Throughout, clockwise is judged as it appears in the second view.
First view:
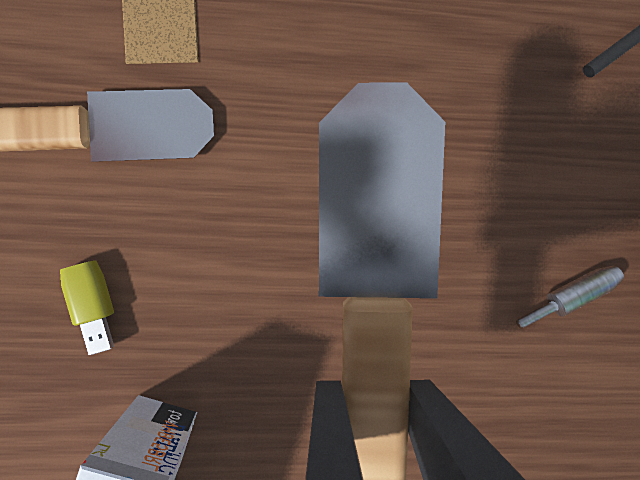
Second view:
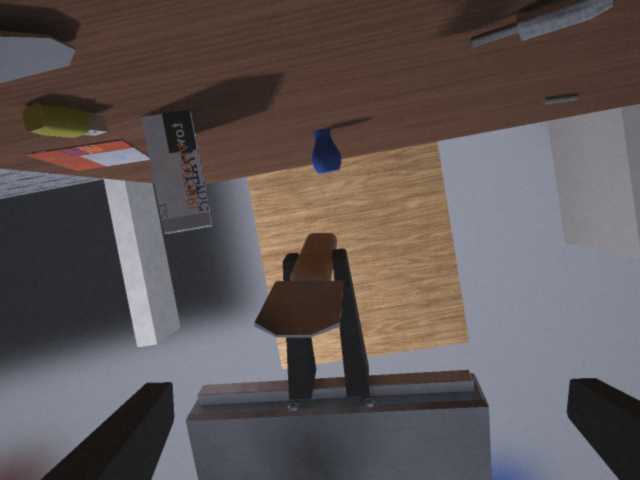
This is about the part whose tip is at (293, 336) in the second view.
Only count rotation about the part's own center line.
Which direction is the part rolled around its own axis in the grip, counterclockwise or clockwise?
Clockwise
